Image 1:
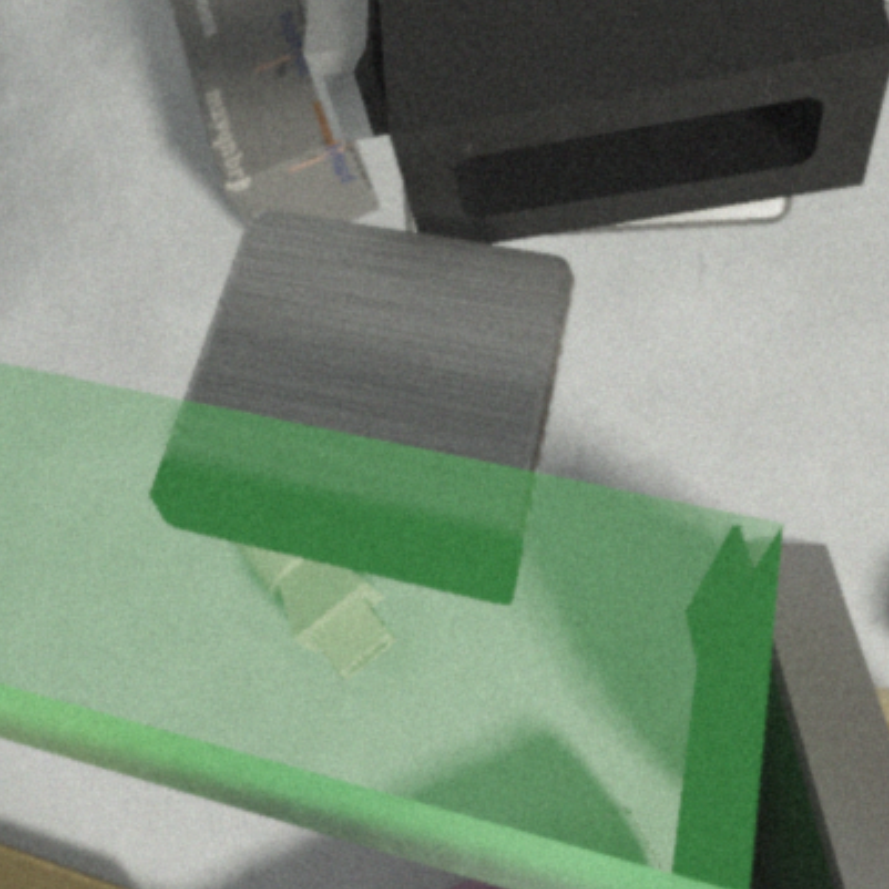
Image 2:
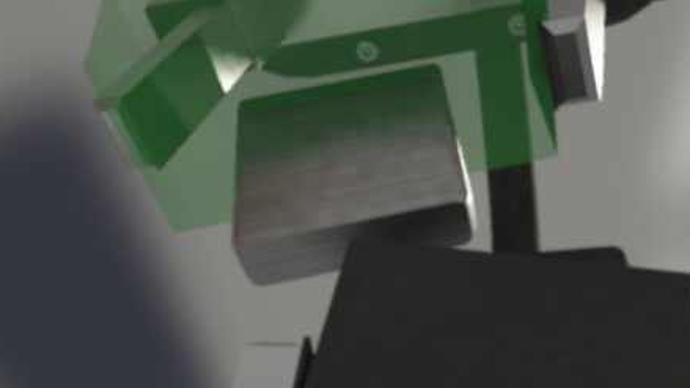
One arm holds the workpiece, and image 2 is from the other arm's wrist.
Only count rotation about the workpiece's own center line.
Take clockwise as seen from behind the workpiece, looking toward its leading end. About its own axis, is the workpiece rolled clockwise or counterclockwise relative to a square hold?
counterclockwise

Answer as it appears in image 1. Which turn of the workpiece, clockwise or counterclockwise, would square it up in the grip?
clockwise

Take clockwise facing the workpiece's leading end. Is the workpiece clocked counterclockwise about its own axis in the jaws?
no

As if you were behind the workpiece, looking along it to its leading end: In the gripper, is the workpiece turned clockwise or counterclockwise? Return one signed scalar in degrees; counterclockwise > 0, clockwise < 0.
9

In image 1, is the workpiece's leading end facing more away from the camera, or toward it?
away
